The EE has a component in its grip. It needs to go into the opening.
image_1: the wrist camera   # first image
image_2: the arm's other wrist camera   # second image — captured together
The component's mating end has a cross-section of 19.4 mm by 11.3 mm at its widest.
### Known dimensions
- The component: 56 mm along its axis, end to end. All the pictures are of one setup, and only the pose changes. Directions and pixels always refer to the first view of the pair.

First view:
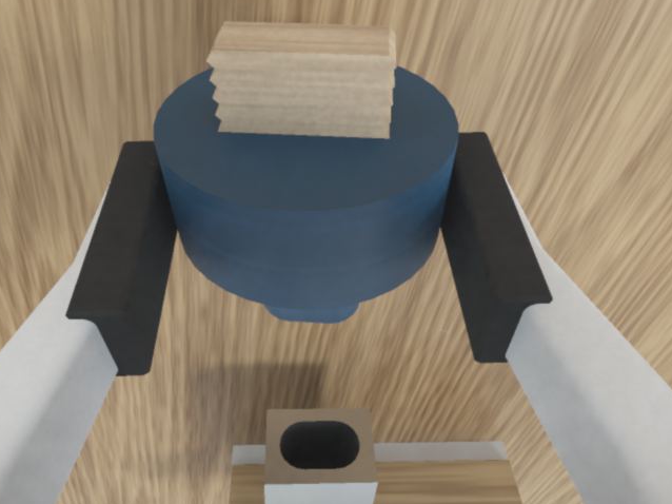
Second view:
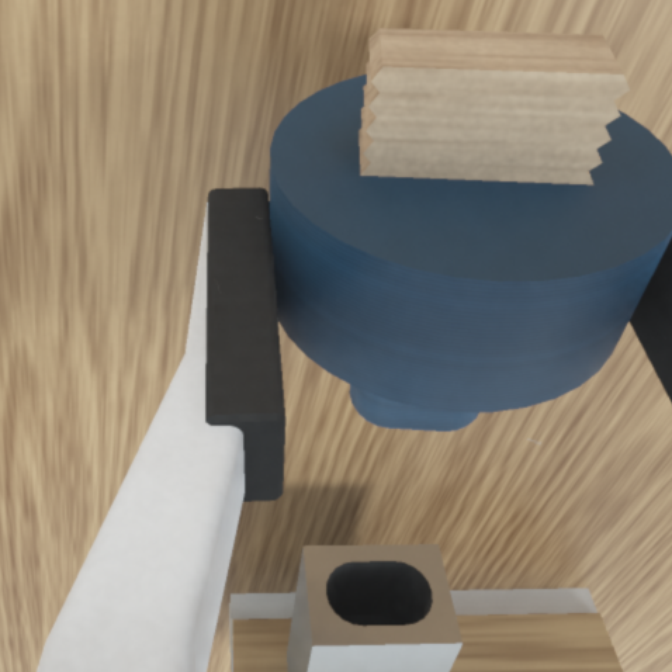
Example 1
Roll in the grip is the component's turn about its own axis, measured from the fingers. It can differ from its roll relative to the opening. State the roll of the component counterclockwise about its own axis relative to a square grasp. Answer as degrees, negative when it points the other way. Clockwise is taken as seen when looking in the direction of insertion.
-6
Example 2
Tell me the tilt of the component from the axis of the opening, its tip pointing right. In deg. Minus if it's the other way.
2
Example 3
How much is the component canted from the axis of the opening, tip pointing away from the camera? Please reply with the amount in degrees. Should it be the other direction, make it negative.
5
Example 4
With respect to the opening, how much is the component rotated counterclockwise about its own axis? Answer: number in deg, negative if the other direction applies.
-6
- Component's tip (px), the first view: (311, 300)
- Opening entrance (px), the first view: (319, 444)

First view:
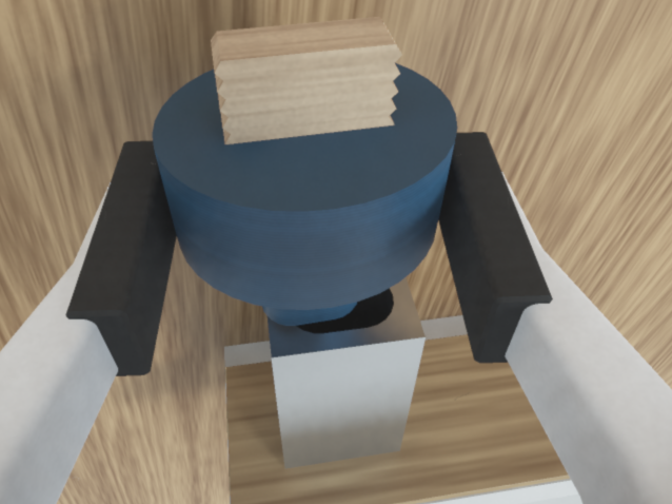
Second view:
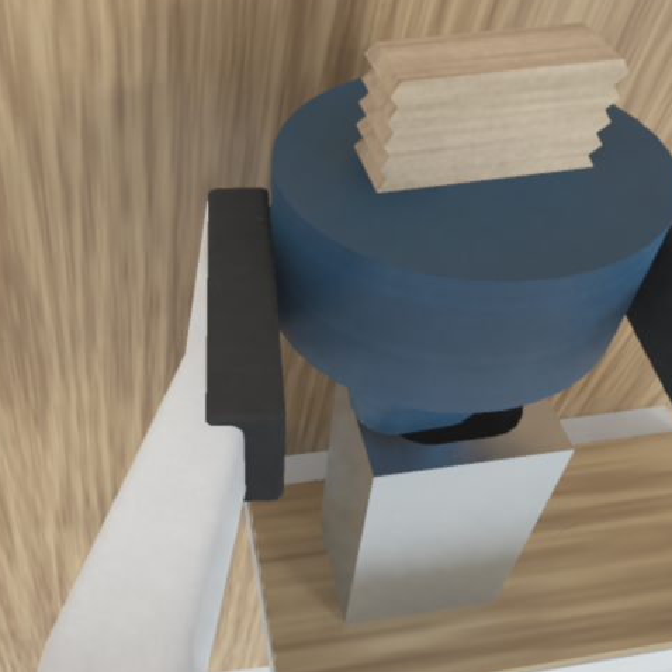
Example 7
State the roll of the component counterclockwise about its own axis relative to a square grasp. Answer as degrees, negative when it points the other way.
9
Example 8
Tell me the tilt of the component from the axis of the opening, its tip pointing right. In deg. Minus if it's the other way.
0
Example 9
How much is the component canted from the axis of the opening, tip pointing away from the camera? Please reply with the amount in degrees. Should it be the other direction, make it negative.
0
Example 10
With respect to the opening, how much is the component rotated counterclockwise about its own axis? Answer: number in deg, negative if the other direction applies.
2
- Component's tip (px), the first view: (310, 300)
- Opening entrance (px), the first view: (339, 301)

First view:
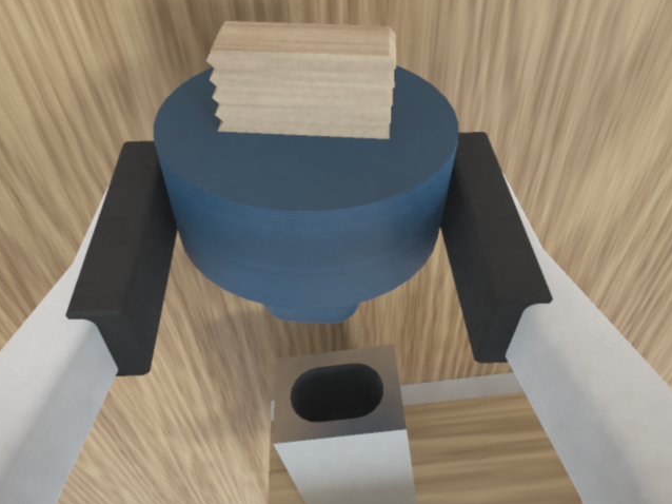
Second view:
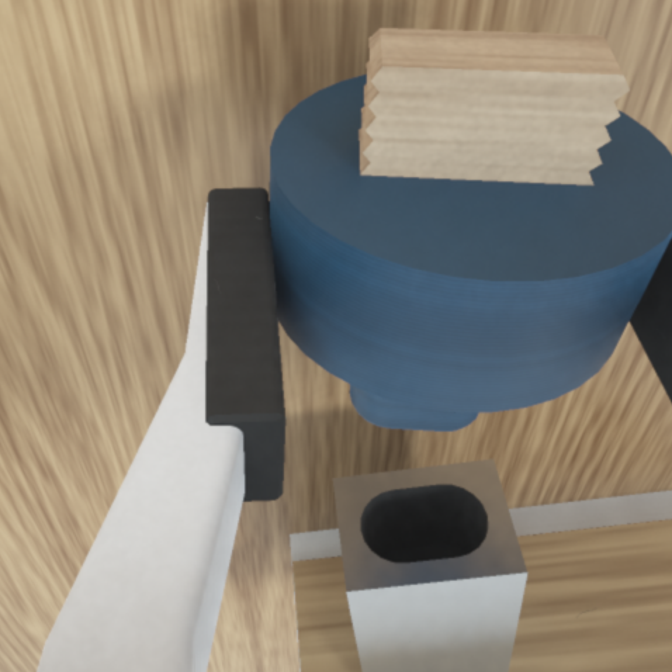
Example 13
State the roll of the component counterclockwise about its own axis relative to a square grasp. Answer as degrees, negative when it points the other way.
-7
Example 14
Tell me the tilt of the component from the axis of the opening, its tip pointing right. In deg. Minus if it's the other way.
-9
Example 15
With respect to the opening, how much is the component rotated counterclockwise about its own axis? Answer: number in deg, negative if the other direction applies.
-7
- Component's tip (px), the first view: (311, 300)
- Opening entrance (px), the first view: (336, 391)

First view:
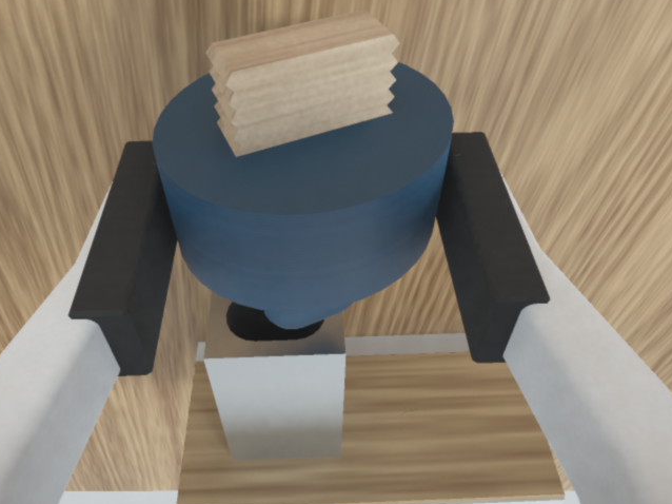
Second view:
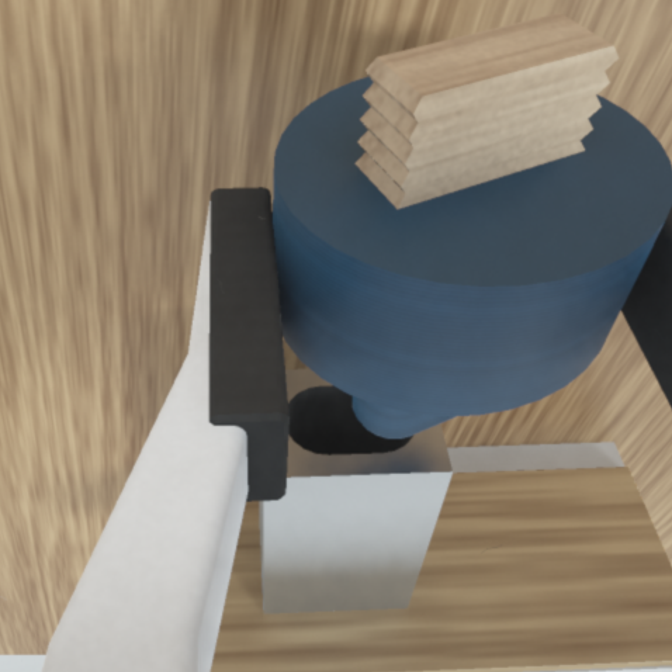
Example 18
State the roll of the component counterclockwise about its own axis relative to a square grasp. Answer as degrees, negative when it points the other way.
23
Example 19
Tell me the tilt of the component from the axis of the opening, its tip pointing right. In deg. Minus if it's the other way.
0
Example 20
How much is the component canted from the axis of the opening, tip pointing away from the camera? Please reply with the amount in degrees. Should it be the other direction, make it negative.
0
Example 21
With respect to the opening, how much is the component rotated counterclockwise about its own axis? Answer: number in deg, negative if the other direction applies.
23
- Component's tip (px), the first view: (310, 299)
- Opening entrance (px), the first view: (275, 313)
